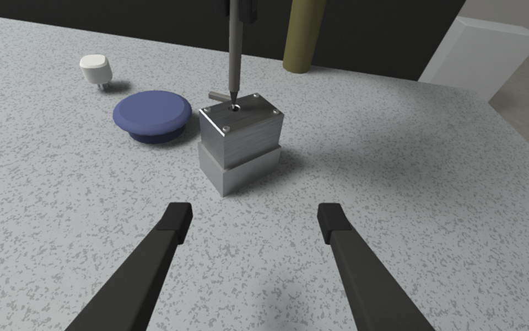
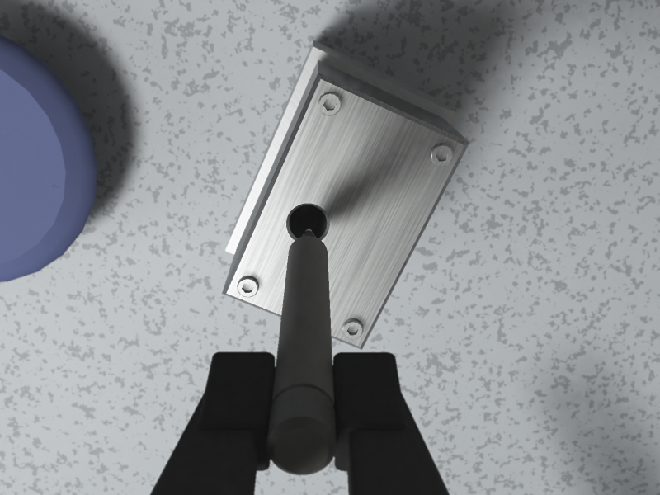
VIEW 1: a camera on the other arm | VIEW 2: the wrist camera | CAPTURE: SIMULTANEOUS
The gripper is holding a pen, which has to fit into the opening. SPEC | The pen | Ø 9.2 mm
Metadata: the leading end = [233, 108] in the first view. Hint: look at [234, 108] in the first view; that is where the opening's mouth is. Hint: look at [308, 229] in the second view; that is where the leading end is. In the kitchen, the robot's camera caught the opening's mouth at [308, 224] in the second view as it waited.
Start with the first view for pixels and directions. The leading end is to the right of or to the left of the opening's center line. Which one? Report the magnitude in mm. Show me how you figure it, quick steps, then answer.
Leading end at [233, 108], opening at [234, 108]
Gap along the axis ≈ 0.4 mm
Pushed straight in, it lands at [233, 108]
Its miss has a component of 0.6 px to the left
Scale that way ≈ 1.14 px/mm
Offset = 0.6 / 1.14 = 0.5 mm
=> 0.5 mm left
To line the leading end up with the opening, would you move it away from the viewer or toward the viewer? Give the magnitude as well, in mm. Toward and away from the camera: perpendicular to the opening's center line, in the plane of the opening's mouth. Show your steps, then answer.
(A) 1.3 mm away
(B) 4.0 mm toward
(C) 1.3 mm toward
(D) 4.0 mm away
The first view: leading end at [233, 108], opening at [234, 108]
The second view: leading end at [308, 229], opening at [308, 224]
Let g be the gap along the axis, d the offset away from the first view's camera, and s the offset to the right in the first view
s ≈ -0.6 mm
In the first view it looks -0.4 mm out along the axis: 0.83 g + 0.55 d = -0.4
In the second view it looks 1.5 mm out along the axis: 0.3 g - 0.79 d - 0.54 s = 1.5
Solving: g = 0.4 mm, d = -1.3 mm
=> A
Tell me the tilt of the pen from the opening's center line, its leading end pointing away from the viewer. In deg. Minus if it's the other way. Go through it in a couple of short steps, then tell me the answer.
If it were straight, the pen would be seen about 56° from end-on
It's seen about 56° from end-on
Its tail end leans 56 - 56 = 0°
=> 0
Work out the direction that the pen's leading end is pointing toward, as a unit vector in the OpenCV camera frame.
[-0.12, 0.69, 0.72]
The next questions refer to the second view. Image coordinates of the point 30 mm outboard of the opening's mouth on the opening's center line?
[306, 265]
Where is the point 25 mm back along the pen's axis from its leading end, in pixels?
[307, 264]
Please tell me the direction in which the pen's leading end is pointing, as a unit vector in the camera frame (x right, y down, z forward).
[-0.02, -0.33, 0.94]
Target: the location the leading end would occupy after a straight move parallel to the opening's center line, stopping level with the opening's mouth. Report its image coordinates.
[308, 229]
